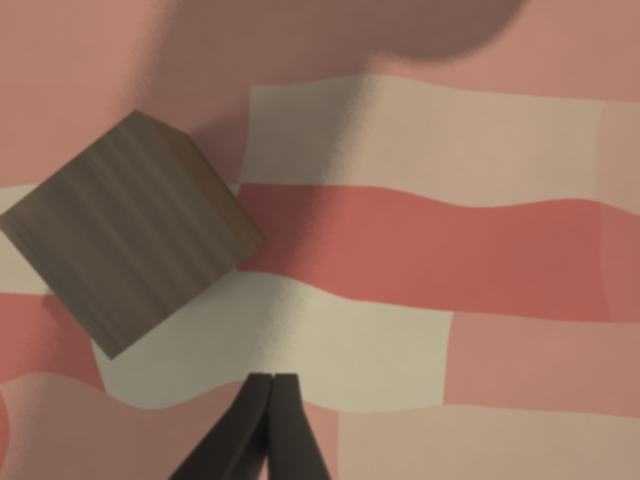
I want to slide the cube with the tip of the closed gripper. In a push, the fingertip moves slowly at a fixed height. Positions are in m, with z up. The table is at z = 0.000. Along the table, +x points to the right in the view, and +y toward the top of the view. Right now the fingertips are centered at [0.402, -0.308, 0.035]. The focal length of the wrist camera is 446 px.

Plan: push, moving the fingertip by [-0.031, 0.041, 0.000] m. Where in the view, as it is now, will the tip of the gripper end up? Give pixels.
[169, 269]

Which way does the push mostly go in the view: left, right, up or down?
up

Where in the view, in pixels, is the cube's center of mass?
[154, 231]

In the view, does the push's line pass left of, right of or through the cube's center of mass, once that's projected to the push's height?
Through it

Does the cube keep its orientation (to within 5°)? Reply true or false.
true

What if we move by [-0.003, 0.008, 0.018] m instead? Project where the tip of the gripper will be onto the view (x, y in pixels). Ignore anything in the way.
[255, 398]
